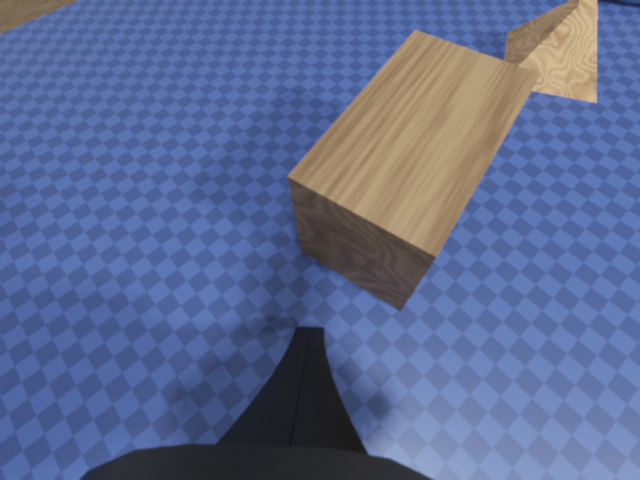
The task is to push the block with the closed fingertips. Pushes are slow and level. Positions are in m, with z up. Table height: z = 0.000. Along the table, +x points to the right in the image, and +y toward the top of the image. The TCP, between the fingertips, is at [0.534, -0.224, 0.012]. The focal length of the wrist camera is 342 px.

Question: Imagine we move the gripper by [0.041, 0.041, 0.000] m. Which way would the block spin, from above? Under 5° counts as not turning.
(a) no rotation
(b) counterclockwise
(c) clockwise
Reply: b

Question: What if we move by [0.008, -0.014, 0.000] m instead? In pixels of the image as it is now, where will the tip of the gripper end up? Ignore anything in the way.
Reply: [328, 364]
